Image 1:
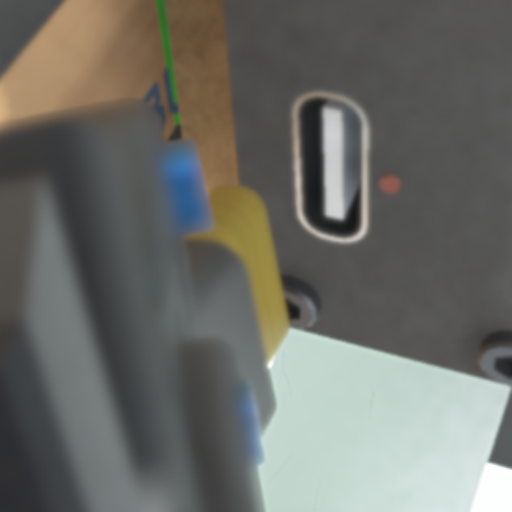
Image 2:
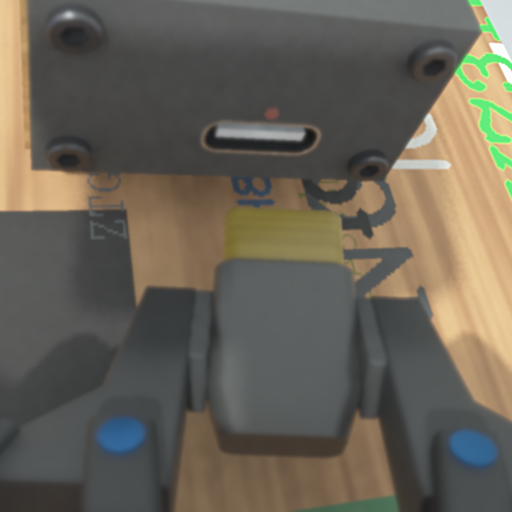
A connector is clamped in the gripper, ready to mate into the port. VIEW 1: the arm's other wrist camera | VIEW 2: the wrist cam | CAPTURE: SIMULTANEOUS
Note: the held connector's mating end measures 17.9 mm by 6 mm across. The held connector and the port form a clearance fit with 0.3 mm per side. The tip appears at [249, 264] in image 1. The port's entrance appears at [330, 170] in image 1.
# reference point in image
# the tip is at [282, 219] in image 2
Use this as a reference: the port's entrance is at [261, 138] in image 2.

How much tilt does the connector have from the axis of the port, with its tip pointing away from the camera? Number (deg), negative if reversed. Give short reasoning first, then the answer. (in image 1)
If it were straight, the connector would be seen about 50° from end-on
It's seen about 41° from end-on
Its back end leans 50 - 41 = 9° closer to the camera, so its tip points farther from the camera
So: 9
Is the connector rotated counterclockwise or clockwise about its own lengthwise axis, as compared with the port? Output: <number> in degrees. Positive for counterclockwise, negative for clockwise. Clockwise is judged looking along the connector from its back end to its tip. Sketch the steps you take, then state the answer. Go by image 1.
Across its tip, its midline runs from [221, 262] to [278, 266]
Matched to the port, that would run from [220, 257] to [279, 271]
So it's rolled about 11° counterclockwise
So: 11
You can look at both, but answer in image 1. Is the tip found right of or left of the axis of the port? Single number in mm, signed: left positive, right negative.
2.7
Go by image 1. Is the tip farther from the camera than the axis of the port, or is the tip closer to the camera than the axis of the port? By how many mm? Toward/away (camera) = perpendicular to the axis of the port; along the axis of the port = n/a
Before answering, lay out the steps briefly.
Image 1: tip at [249, 264], port at [330, 170]
Image 2: tip at [282, 219], port at [261, 138]
Let g be the gap along the axis, d the offset away from image 1's camera, and s the offset to the right in image 1
s ≈ -2.7 mm
In image 1 it looks 11.5 mm out along the axis: 0.7 g + 0.71 d + 0.01 s = 11.5
In image 2 it looks 0.9 mm across the axis (right is positive): 0.72 d + 0.69 s = 0.9
Solving: g = 12.6 mm, d = 3.8 mm
So: farther, 3.8 mm
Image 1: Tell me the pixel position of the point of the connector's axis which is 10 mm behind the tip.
[208, 324]
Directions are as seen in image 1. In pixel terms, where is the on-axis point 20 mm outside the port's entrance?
[258, 310]
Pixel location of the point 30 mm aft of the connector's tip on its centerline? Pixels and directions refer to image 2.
[282, 408]
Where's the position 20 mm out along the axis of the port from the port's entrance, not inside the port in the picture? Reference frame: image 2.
[282, 247]
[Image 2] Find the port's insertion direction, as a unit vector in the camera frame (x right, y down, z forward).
[-0.15, -0.84, 0.52]
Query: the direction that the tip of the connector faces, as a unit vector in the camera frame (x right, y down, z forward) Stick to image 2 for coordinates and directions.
[0.02, -0.83, 0.56]
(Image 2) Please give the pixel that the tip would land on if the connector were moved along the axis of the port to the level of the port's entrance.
[270, 154]
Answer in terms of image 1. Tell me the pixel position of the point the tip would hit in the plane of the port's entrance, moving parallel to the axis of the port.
[295, 181]
